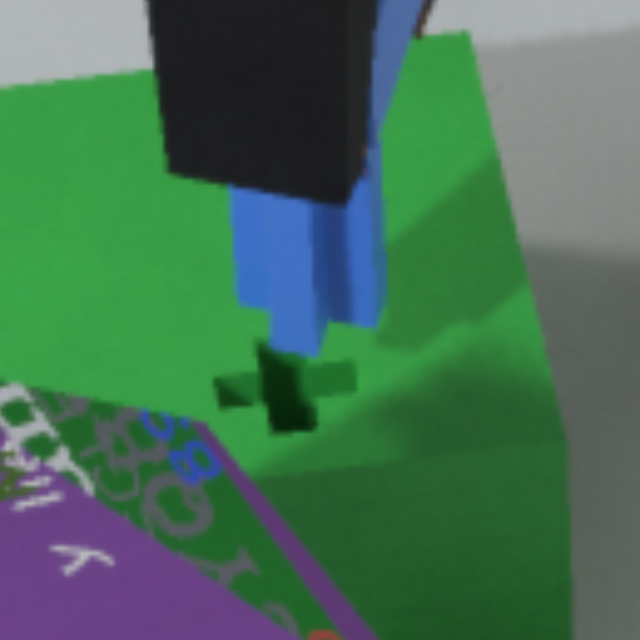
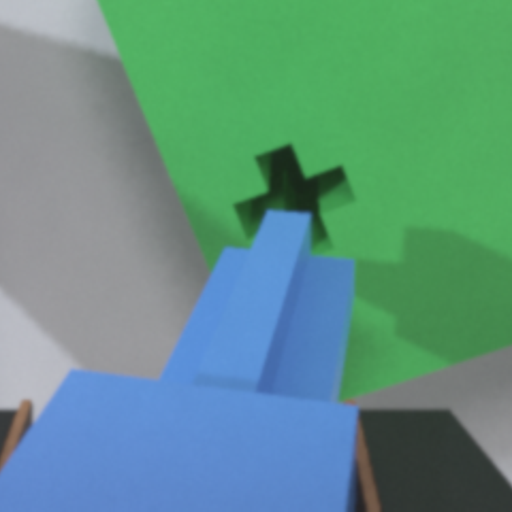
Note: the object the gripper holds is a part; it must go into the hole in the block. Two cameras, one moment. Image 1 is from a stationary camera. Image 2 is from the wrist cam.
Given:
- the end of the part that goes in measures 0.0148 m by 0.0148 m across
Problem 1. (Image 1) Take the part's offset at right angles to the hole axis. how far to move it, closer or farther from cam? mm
farther, 1.6 mm

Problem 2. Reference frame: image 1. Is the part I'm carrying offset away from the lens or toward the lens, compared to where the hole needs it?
It's offset toward the lens.

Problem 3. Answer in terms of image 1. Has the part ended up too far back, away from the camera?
No

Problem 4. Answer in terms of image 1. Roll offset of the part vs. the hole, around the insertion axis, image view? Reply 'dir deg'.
cw 22

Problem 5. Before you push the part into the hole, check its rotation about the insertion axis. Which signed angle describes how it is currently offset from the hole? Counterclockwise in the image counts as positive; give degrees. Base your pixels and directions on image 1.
-22°

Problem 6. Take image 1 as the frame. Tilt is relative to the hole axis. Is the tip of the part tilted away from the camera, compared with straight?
Yes

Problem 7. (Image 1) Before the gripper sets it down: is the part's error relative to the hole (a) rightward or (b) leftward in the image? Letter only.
a

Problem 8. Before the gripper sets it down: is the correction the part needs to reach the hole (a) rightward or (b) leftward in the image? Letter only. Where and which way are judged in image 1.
b
